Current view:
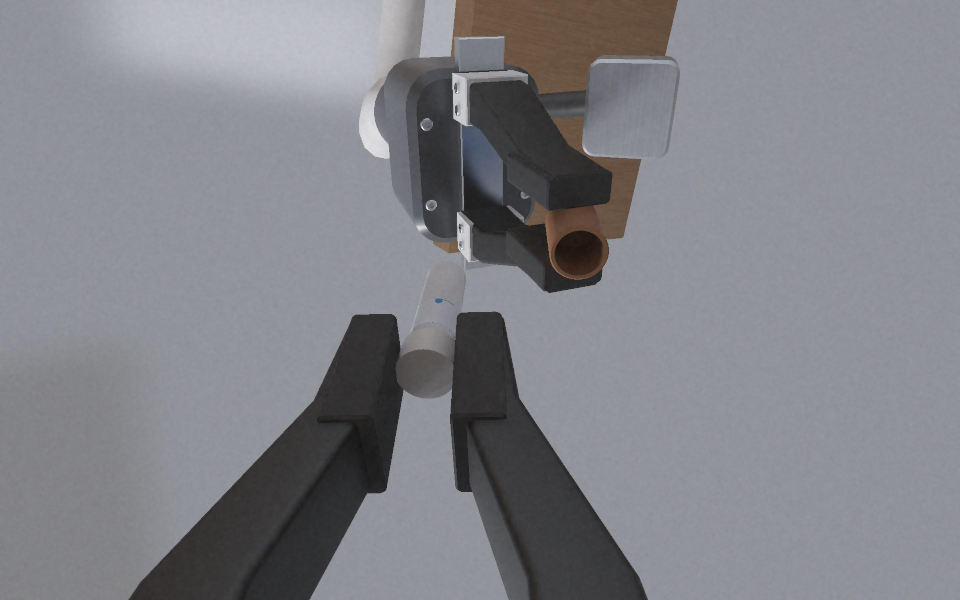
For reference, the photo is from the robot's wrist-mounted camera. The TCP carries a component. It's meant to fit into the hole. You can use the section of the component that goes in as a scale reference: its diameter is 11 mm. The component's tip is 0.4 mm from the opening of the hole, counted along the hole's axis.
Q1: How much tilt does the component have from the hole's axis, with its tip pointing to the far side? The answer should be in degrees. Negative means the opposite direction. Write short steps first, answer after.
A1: If it were straight, the component would be seen about 27° from end-on
It's seen about 28° from end-on
Its rear end leans 28 - 27 = 1° to the far side, so its tip points to the near side
=> -1
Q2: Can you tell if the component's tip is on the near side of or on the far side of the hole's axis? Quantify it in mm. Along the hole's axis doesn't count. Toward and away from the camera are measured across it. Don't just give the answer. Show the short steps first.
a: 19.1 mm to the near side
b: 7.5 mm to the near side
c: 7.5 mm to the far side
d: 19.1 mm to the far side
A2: Tip at (446, 276), hole at (579, 253)
Gap along the axis ≈ 0.4 mm
Pushed straight in, it lands at (447, 276)
Its miss has a component of 24.5 px to the far side
Scale that way ≈ 3.25 px/mm
Offset = 24.5 / 3.25 = 7.5 mm
=> c
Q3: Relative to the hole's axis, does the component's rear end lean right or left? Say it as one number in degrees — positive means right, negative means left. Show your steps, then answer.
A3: Tip at (446, 276)
30 mm back along its center line: (434, 335)
If it were straight, that would be at (432, 333)
The difference has a component of 1.2 px right
At about 4.21 px/mm, that's 1.2 / 4.21 = 0.3 mm
Its rear end leans asin(0.3 / 30) = 1° that way, so its tip points left
=> 1
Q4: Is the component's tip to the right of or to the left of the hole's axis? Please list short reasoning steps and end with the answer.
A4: Tip at (446, 276), hole at (579, 253)
Gap along the axis ≈ 0.4 mm
Pushed straight in, it lands at (447, 276)
Its miss has a component of 131.7 px left
Scale that way ≈ 3.58 px/mm
Offset = 131.7 / 3.58 = 36.8 mm
=> Left
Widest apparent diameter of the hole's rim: 50 px
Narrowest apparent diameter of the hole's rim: 44 px
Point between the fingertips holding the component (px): (430, 349)
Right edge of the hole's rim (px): (604, 253)
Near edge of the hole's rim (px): (581, 230)
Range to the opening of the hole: 15.3 cm
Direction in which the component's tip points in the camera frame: [0.04, -0.50, 0.86]
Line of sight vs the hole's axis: 25°
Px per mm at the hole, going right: 3.7
